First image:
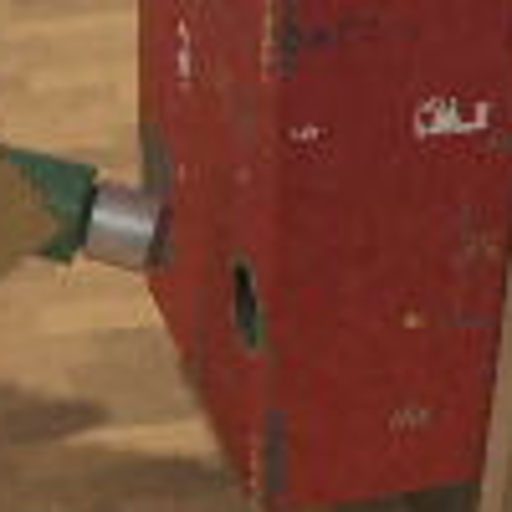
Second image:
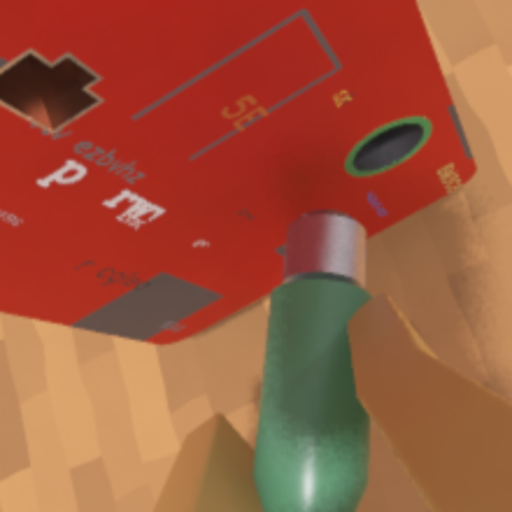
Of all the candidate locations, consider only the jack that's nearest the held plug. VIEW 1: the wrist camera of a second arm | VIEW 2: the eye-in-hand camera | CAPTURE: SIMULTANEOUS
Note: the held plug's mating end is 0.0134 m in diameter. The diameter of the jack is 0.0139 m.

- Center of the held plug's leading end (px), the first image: (166,237)
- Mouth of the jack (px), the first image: (245,306)
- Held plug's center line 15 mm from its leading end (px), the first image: (76,214)
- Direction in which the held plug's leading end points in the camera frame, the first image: [0.96, 0.26, 0.06]
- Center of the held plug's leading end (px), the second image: (327,222)
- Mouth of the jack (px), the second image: (388,147)
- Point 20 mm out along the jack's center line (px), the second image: (440,243)
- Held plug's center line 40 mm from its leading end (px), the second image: (311,465)
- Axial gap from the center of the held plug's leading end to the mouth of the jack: 9 mm
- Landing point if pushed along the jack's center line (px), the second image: (306,179)
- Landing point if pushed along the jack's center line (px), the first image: (219,230)
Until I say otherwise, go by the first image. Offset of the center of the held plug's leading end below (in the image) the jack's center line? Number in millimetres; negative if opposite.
-13
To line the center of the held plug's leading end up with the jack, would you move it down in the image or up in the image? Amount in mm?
Down, 13 mm
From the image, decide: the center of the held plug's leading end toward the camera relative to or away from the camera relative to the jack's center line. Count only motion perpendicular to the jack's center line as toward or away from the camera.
Away
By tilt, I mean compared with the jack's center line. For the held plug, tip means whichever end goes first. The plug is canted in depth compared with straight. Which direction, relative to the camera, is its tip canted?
Toward the camera
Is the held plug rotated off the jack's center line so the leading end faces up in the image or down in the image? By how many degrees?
Down, 23.6°
